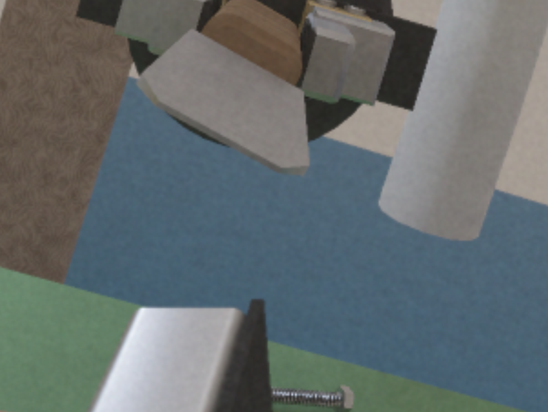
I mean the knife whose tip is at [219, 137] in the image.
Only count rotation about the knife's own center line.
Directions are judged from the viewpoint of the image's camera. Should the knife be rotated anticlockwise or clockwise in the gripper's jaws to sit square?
Anticlockwise
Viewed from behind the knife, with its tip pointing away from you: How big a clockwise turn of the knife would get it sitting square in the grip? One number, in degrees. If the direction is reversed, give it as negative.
14
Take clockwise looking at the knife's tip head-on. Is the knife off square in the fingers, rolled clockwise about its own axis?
Yes
